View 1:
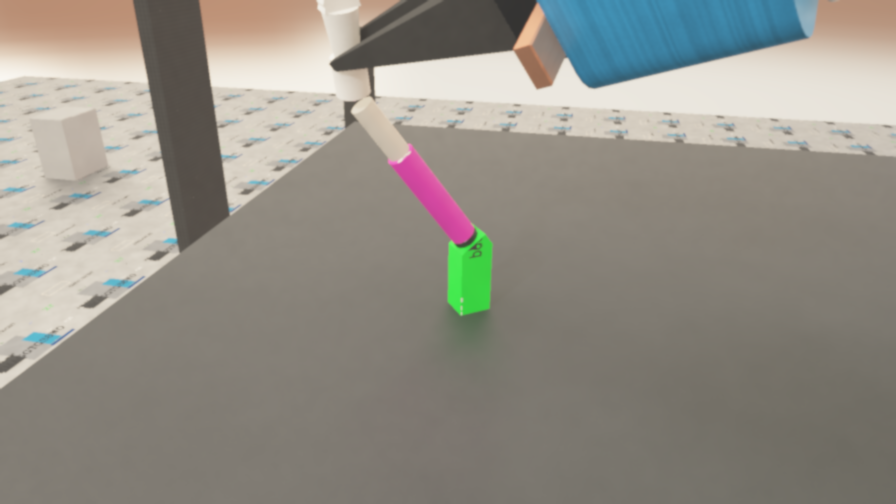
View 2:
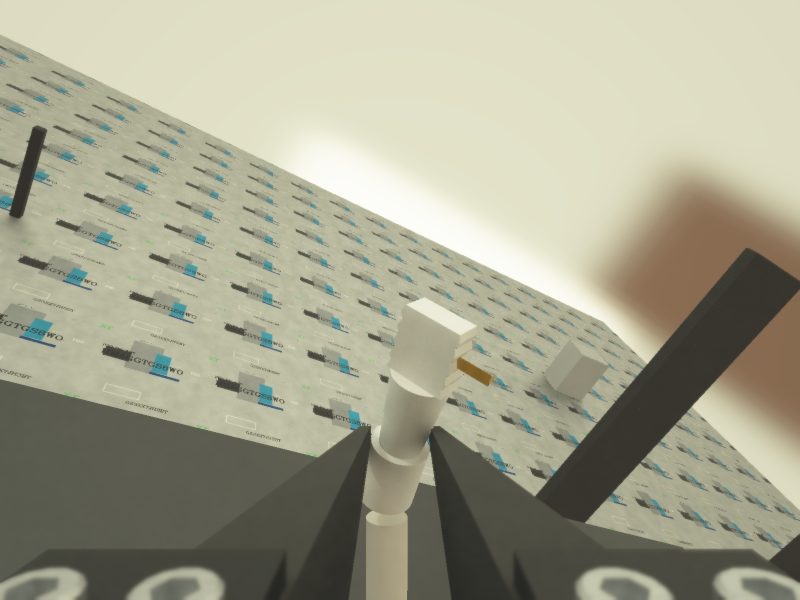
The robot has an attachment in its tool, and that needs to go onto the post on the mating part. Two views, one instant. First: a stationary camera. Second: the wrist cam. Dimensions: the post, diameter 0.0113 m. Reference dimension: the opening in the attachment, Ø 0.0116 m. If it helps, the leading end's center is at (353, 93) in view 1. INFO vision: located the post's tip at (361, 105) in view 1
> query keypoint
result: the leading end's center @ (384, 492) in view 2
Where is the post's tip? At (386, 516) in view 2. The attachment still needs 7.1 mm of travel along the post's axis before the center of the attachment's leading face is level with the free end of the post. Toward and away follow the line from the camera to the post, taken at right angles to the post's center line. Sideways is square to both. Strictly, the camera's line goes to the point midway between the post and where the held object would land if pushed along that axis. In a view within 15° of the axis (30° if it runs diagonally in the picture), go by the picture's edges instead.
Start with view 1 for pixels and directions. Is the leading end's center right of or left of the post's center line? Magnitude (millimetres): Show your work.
Leading end at (353, 93), post at (361, 105)
Gap along the axis ≈ 7.1 mm
Pushed straight on, it lands at (362, 105)
Its miss has a component of 0.9 px right
Scale that way ≈ 2.19 px/mm
Offset = 0.9 / 2.19 = 0.4 mm
Final answer: right, 0.4 mm
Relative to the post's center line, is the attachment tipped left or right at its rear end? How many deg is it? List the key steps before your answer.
Leading end at (353, 93)
30 mm back along its center line: (342, 27)
If it were straight, that would be at (310, 38)
The difference has a component of 32.0 px right
At about 2.38 px/mm, that's 32.0 / 2.38 = 13.4 mm
Its rear end leans asin(13.4 / 30) = 27° that way, so its leading end points left
Final answer: right, 27°
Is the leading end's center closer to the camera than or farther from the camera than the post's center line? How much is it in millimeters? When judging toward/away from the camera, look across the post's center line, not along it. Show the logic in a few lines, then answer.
View 1: leading end at (353, 93), post at (361, 105)
View 2: leading end at (384, 492), post at (386, 516)
Let g be the gap along the axis, d the offset away from view 1's camera, and s the offset to the right in view 1
s ≈ 0.4 mm
In view 1 it looks 6.2 mm out along the axis: 0.94 g + 0.35 d = 6.2
In view 2 it looks -0.5 mm across the axis (right is positive): 0.67 d + 0.74 s = -0.5
Solving: g = 7.0 mm, d = -1.2 mm
Final answer: closer, 1.2 mm
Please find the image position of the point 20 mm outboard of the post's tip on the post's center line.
(334, 70)
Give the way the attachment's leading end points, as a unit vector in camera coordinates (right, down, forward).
[0.05, 0.76, 0.65]
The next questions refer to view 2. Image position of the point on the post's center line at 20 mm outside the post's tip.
(386, 443)
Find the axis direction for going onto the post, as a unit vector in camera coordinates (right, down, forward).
[0.00, 1.00, 0.01]
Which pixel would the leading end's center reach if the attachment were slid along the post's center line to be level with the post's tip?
(384, 518)
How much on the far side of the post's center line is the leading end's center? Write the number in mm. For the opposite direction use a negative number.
-1.2
